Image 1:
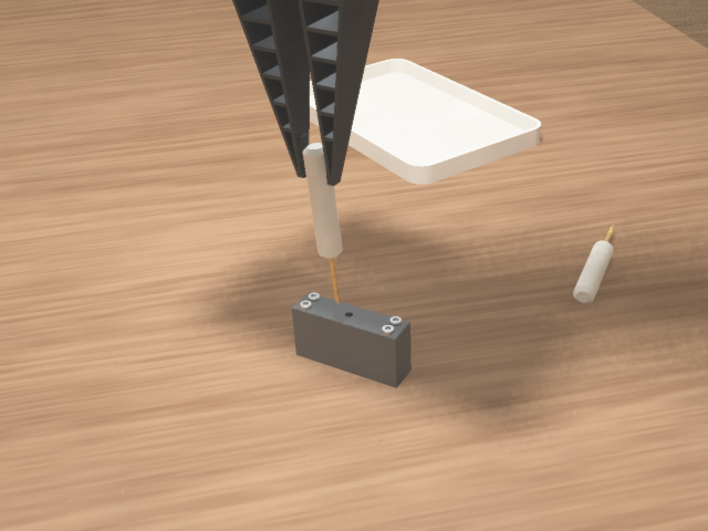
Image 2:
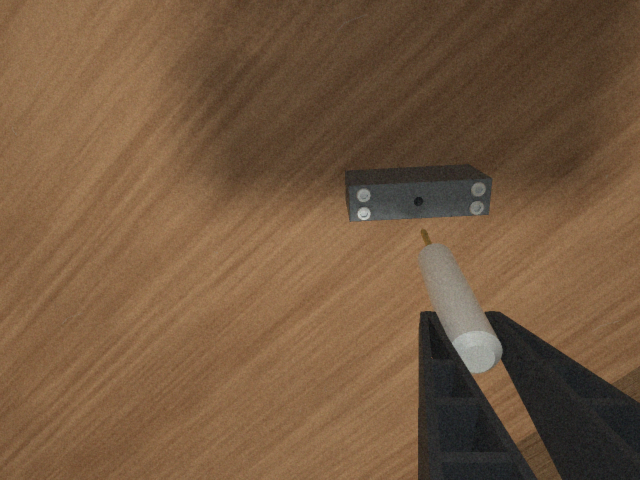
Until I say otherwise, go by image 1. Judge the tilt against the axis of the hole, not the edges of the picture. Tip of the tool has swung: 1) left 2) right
2

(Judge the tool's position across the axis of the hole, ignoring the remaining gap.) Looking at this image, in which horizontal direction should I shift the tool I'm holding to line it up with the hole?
To the right.

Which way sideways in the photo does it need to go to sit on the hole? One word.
right

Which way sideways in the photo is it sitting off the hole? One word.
left

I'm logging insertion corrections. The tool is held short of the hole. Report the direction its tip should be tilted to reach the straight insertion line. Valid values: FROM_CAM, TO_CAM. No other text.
FROM_CAM

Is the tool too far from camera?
No
